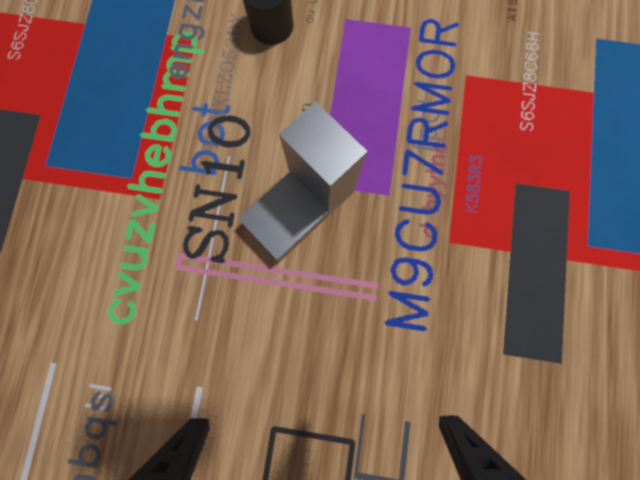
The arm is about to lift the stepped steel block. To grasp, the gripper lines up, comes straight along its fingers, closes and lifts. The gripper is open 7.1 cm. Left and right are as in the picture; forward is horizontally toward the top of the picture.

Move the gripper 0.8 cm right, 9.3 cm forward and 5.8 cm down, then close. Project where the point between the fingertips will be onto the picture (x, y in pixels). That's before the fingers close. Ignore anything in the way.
(338, 186)

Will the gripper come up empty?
Yes

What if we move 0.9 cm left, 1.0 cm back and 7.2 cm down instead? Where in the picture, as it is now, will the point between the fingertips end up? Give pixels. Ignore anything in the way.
(305, 388)

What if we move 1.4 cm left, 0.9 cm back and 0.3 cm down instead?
(278, 446)

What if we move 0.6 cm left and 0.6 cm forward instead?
(306, 401)

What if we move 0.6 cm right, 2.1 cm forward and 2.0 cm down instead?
(338, 341)
